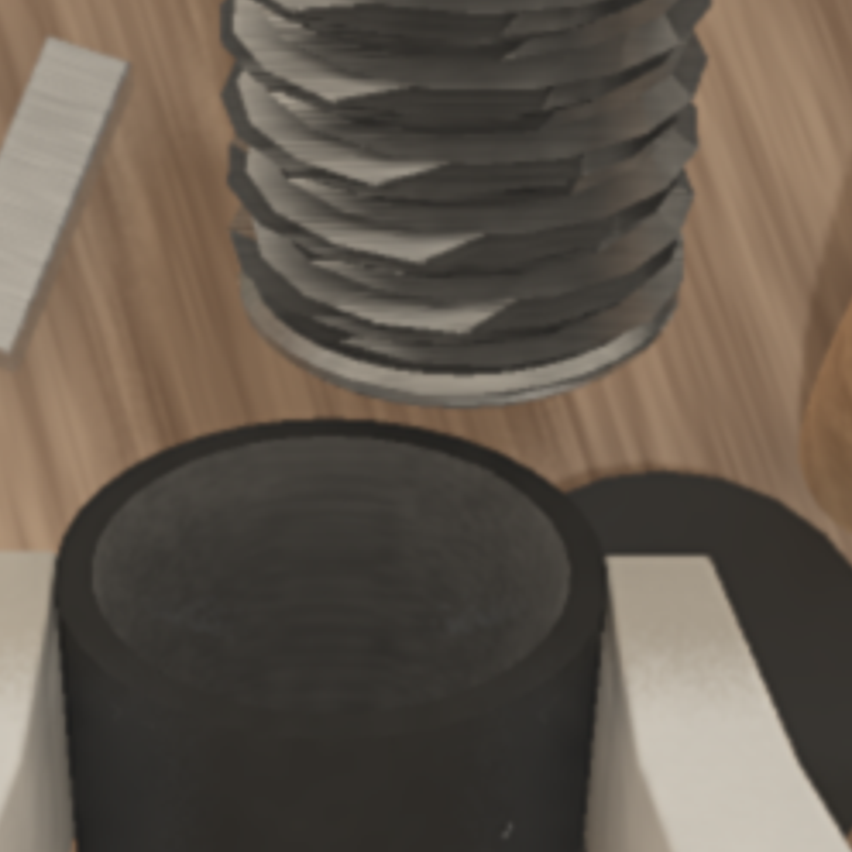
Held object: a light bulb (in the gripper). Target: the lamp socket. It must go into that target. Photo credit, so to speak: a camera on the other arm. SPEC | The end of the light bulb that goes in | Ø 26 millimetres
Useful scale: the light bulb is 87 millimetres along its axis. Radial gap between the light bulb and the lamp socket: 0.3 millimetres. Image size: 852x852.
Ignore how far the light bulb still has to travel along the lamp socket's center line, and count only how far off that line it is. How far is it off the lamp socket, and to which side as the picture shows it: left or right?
6.8 mm to the right
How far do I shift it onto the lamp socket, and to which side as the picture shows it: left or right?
6.8 mm to the left
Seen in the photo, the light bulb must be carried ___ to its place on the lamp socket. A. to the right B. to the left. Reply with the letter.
B
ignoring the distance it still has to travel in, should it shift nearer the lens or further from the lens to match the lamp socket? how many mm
nearer the lens, 13.4 mm
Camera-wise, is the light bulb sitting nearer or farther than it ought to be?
farther
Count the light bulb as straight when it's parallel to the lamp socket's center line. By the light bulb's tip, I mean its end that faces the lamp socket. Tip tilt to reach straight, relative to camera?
2° toward the camera.
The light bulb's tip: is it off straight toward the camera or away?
Away, by 2°.
